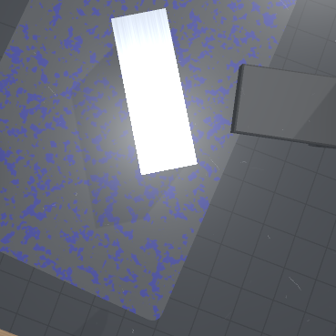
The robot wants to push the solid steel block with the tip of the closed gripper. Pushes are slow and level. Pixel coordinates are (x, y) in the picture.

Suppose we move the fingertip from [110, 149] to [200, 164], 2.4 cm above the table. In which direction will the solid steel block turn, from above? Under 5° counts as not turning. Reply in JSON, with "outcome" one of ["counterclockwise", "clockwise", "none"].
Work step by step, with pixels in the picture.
In the picture, it goes mostly right.
The center of mass is at [153, 95].
The push's line passes below the center of mass.
Pushing right, below the center of mass, turns it counterclockwise.
Answer: {"outcome": "counterclockwise"}
